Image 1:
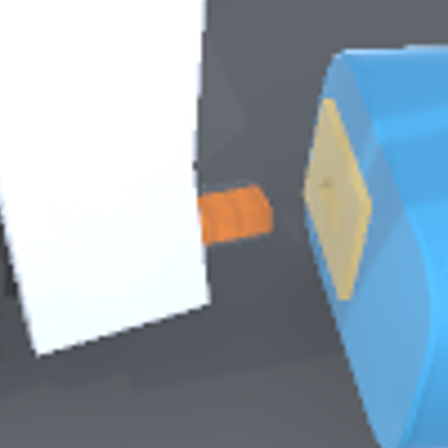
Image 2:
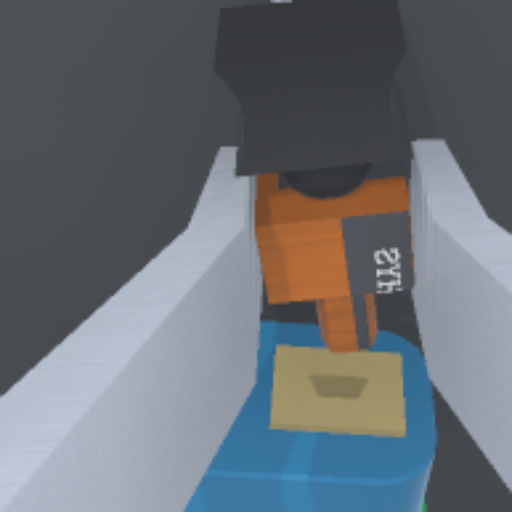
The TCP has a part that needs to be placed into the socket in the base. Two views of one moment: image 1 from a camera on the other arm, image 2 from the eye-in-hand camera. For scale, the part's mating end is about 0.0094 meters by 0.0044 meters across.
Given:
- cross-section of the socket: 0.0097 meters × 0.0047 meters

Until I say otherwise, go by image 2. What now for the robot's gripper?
Tilt the part's back end 11° to the right, pivoting on its tip. Roll it 3° clockwise, as seen from its back end. Shift the part 0.1 cm to the left and 0.1 cm toward the viewer. Then guide it straight in.
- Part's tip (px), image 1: (259, 203)
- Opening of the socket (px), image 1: (330, 199)
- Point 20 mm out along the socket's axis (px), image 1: (183, 206)
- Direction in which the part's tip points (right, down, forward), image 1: [0.95, -0.20, 0.25]
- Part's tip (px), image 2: (350, 342)
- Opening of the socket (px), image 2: (338, 386)
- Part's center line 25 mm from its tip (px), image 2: (334, 220)
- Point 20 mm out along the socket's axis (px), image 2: (351, 298)
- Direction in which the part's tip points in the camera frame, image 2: [0.09, 0.78, 0.61]
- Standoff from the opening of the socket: 0.9 cm
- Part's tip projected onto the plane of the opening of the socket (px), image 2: (344, 382)
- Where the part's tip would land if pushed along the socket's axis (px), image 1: (328, 200)
